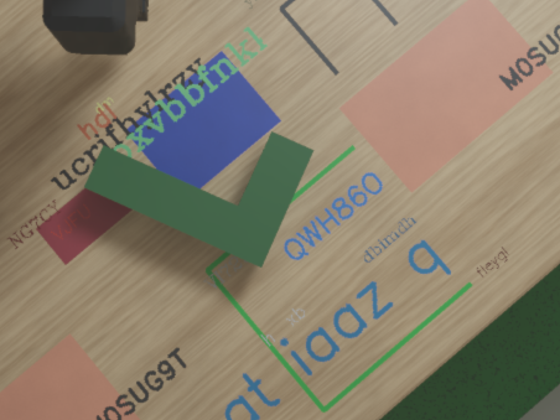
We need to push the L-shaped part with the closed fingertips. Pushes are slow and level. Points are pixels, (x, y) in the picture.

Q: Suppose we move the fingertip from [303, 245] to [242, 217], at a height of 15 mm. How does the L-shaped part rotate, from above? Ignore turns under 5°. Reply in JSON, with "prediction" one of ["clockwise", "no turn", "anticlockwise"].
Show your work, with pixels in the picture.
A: In the picture, it goes mostly left.
The center of mass is at [210, 199].
The push's line passes through the center of mass.
Pushing left, through the center of mass, slides it with almost no turn.
Answer: {"prediction": "no turn"}
